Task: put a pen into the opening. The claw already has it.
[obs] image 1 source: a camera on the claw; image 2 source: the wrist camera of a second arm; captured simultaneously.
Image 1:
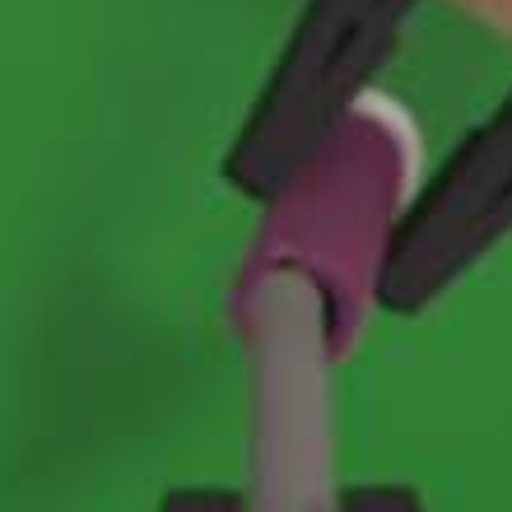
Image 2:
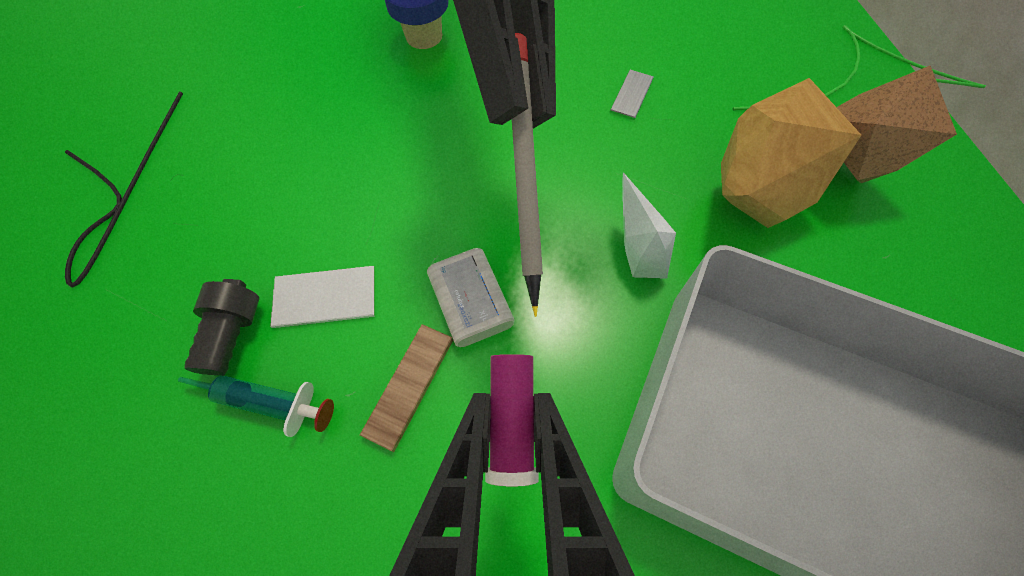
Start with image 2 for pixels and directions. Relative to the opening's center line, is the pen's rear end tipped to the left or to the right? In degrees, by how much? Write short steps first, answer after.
Leading end at (535, 316)
50 mm back along its center line: (525, 173)
If it were straight, that would be at (534, 182)
The difference has a component of 9.2 px to the left
At about 2.79 px/mm, that's 9.2 / 2.79 = 3.3 mm
Its rear end leans asin(3.3 / 50) = 4° that way, so its leading end points to the right
Answer: Left, 4°

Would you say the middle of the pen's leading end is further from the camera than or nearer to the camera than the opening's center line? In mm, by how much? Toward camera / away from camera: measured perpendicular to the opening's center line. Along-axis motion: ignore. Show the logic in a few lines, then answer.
Image 2: leading end at (535, 316), opening at (511, 355)
Image 1: leading end at (283, 250), opening at (292, 312)
Let g be the gap along the axis, d the offset away from image 2's camera, and s the offset to the right in image 2
s ≈ 8.5 mm
In image 2 it looks 13.5 mm out along the axis: 1.0 g - 0.06 d = 13.5
In image 1 it looks -5.8 mm out along the axis: 0.51 g + 0.79 d - 0.34 s = -5.8
Solving: g = 12.8 mm, d = -11.9 mm
Answer: Nearer, 11.9 mm

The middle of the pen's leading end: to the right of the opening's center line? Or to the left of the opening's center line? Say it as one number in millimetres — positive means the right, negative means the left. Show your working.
Leading end at (535, 316), opening at (511, 355)
Gap along the axis ≈ 12.8 mm
Pushed straight in, it lands at (535, 353)
Its miss has a component of 24.0 px to the right
Scale that way ≈ 2.81 px/mm
Offset = 24.0 / 2.81 = 8.5 mm
Answer: 8.5

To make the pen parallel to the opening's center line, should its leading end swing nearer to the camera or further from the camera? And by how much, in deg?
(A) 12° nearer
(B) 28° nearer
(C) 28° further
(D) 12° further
A
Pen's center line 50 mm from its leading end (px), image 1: (288, 461)
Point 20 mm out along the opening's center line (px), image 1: (260, 403)
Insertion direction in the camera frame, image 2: [0.00, 0.98, -0.19]
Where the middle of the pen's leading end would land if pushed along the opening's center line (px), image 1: (303, 198)

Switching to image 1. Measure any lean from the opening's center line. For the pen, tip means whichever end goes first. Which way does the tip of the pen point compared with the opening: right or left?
Left

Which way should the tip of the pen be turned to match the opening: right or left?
Right

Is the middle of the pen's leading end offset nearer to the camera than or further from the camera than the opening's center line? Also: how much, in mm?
Nearer, 14.3 mm

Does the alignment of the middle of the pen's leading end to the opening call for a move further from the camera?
Yes

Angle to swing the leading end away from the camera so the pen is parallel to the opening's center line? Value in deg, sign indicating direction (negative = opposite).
-9

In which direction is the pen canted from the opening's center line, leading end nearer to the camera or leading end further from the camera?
Further
